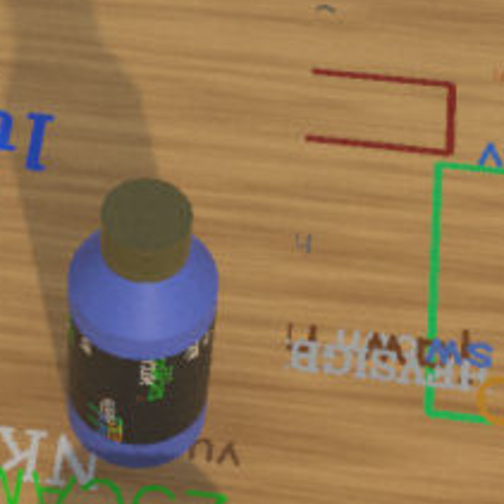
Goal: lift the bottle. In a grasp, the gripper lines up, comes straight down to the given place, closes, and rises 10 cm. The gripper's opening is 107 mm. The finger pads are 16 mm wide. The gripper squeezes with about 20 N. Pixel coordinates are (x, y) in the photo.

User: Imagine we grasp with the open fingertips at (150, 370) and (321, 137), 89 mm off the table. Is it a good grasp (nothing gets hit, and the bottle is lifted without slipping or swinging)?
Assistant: No.
